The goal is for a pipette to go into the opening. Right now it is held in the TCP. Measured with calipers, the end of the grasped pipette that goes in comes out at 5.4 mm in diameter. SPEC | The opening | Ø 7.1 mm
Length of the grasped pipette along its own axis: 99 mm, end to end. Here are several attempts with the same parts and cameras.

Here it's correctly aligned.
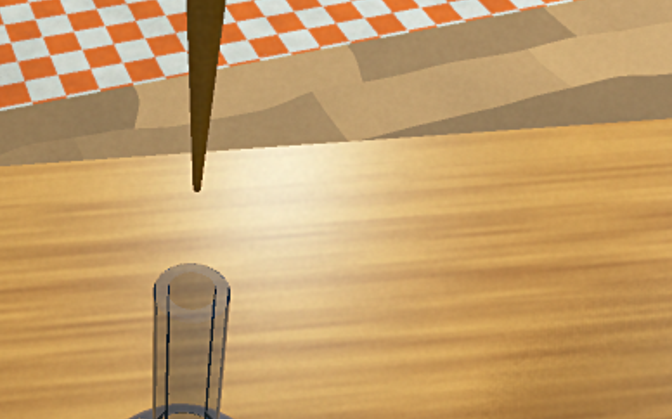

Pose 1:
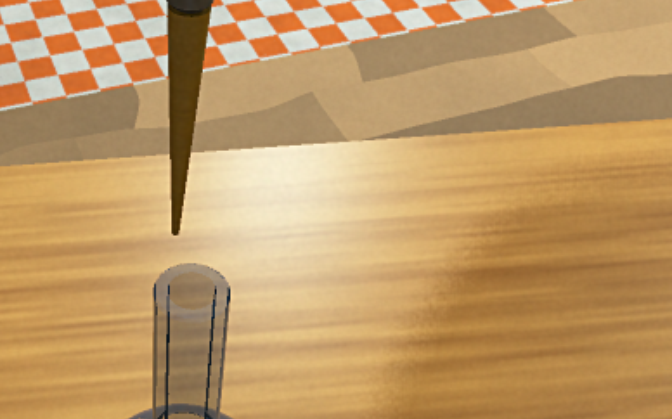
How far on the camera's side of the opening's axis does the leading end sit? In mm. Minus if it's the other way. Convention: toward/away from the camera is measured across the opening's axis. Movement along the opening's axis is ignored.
-3.9

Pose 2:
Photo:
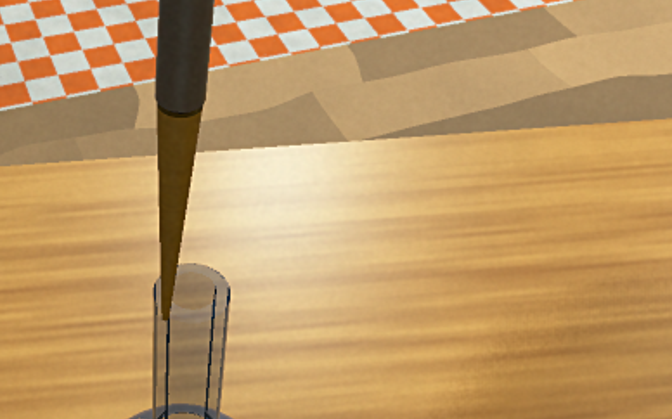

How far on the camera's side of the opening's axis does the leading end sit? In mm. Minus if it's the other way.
7.3

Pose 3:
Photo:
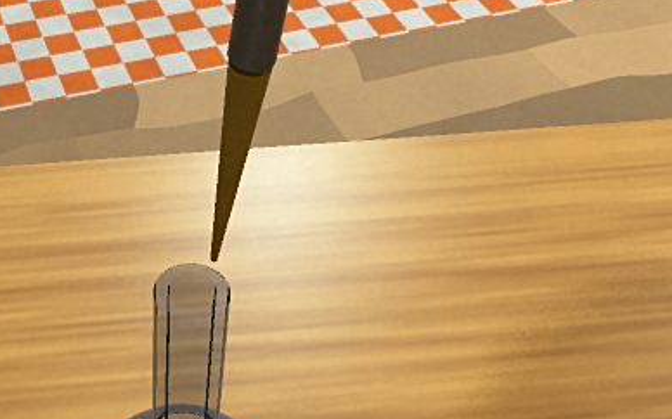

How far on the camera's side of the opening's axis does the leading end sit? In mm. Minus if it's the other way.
-2.5

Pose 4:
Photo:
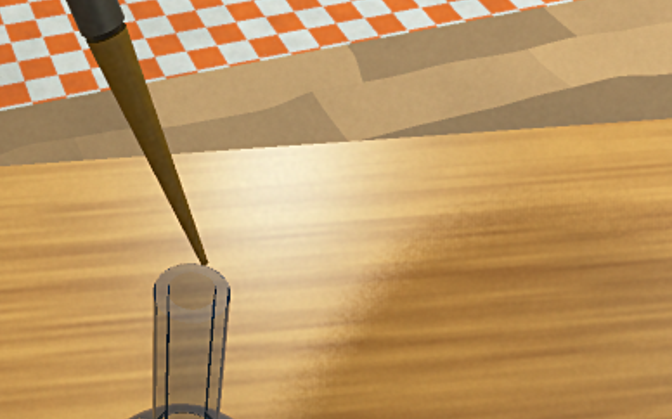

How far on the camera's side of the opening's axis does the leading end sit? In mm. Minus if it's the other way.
0.5

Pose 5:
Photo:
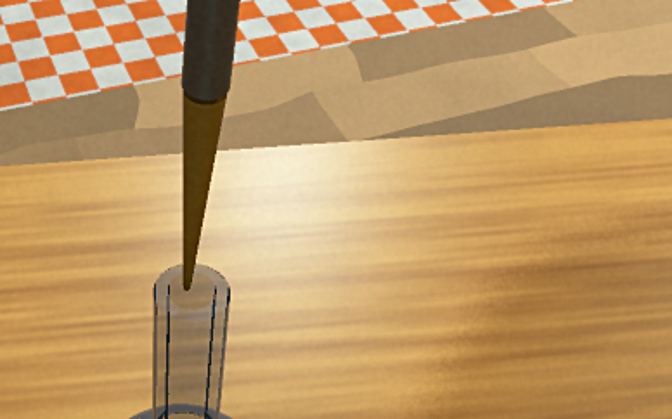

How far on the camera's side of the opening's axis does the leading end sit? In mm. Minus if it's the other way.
0.2

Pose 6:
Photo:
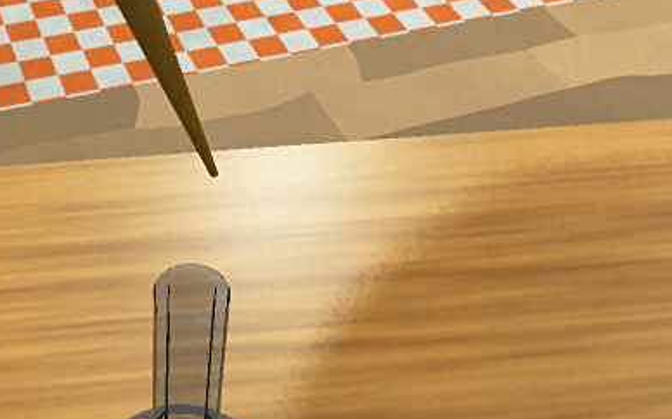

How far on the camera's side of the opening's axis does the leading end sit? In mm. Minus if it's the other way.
1.0

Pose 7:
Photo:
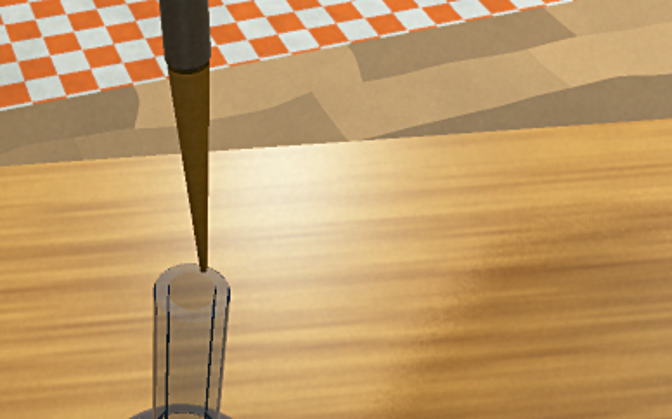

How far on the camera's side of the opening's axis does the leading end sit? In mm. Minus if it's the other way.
-3.6
